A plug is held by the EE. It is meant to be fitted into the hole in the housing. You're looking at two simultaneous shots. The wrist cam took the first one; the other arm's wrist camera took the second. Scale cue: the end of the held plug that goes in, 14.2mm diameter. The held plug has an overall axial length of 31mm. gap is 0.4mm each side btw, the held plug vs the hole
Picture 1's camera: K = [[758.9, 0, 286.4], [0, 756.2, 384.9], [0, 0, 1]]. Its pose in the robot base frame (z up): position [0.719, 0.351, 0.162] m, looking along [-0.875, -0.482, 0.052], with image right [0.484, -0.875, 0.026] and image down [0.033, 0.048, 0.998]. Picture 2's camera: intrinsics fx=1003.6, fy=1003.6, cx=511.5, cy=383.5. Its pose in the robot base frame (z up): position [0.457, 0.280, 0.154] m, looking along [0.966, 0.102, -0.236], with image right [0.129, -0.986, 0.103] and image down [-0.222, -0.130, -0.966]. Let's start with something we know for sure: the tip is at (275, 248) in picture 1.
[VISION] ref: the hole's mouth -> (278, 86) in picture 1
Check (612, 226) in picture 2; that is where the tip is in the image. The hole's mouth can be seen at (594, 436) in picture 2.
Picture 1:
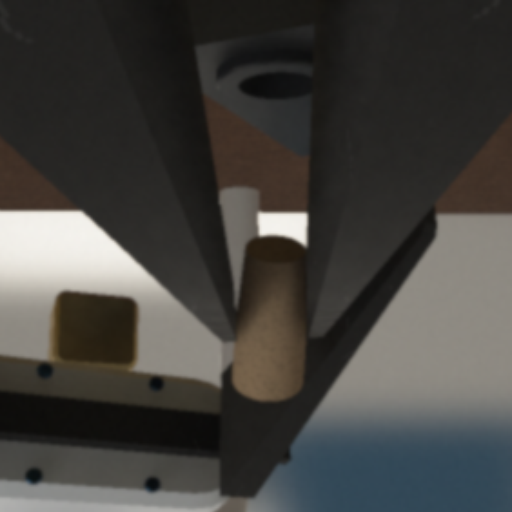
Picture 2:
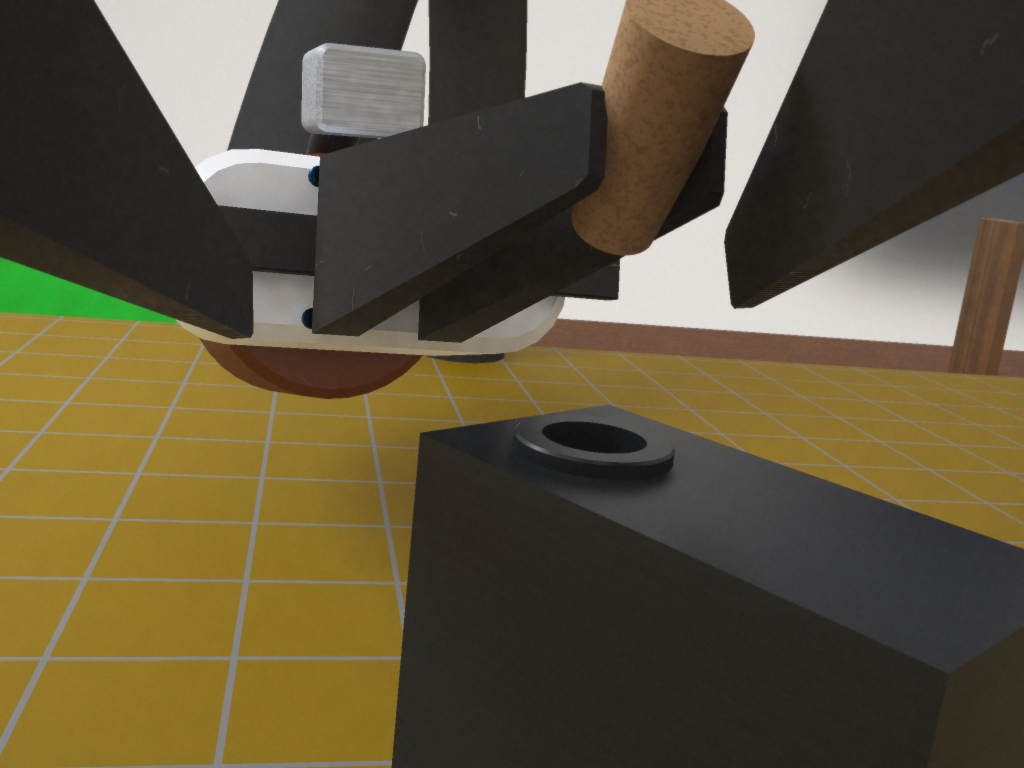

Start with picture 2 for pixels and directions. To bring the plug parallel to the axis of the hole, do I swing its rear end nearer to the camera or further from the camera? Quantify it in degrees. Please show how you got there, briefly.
If it were straight, the plug would be seen about 86° from end-on
It's seen about 53° from end-on
Its rear end leans 86 - 53 = 33° nearer to the camera, so its tip points further from the camera
So: further, 33°
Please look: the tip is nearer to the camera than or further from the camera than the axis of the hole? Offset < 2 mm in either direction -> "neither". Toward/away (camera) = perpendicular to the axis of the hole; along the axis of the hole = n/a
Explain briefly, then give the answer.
Picture 2: tip at (612, 226), hole at (594, 436)
Picture 1: tip at (275, 248), hole at (278, 86)
Let g be the gap along the axis, d the offset away from picture 2's camera, and s the offset to the right in picture 2
s ≈ -1.1 mm
In picture 2 it looks 28.3 mm out along the axis: 0.96 g + 0.28 d = 28.3
In picture 1 it looks 28.1 mm out along the axis: 0.95 g - 0.28 d + 0.15 s = 28.1
Solving: g = 29.6 mm, d = -0.5 mm
So: neither
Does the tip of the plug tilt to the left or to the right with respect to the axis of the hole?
left
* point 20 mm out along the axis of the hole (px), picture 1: (281, 195)
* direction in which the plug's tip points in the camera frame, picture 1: [0.07, -0.79, -0.61]
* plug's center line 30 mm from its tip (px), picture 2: (689, 22)
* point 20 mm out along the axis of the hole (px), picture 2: (612, 297)
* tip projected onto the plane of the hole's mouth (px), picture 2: (586, 437)
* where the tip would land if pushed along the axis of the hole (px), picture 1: (271, 86)
